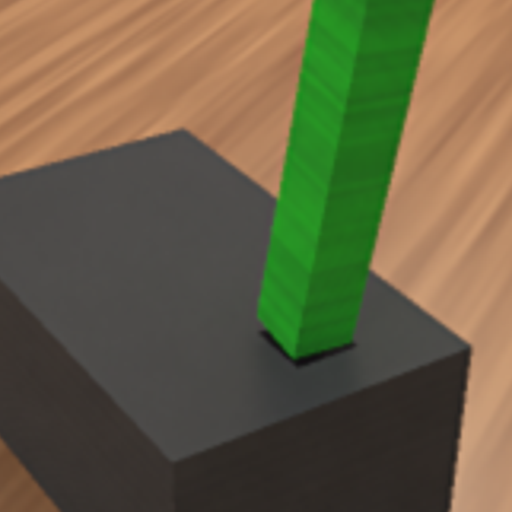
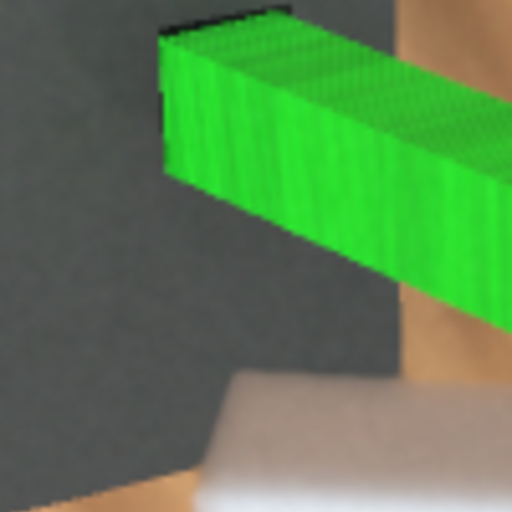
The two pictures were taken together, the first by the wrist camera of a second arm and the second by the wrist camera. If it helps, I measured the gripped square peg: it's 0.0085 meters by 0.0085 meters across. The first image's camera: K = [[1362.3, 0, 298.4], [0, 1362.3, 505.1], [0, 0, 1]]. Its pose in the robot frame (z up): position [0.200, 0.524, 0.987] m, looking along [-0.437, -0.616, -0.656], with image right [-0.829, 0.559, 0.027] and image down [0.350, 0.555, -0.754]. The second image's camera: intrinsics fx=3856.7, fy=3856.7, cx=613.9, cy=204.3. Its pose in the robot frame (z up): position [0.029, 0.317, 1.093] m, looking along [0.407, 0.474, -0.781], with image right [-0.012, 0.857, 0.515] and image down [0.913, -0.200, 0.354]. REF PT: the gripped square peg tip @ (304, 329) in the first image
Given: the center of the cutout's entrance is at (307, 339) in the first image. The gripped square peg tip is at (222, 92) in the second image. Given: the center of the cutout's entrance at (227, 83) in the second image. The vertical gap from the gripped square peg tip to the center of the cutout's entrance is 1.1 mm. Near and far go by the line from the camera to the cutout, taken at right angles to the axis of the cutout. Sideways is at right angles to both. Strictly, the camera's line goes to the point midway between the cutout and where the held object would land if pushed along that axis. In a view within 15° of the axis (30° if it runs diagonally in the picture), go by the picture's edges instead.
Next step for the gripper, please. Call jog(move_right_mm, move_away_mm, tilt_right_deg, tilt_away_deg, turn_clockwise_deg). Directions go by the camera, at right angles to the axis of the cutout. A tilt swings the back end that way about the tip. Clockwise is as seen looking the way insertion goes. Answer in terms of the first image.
jog(0.5, -0.7, -8, 4, -1)
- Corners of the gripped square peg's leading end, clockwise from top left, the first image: (256, 316), (314, 301), (351, 342), (293, 358)
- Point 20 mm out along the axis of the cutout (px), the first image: (313, 191)
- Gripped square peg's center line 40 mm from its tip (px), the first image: (368, 21)
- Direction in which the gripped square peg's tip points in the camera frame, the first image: [-0.16, 0.69, 0.70]
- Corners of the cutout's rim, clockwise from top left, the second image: (158, 29), (290, 3), (293, 136), (163, 164)
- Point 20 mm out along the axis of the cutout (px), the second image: (378, 198)
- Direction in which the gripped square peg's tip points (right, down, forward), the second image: [-0.63, -0.26, 0.73]
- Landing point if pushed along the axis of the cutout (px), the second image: (214, 86)
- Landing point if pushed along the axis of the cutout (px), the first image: (303, 336)
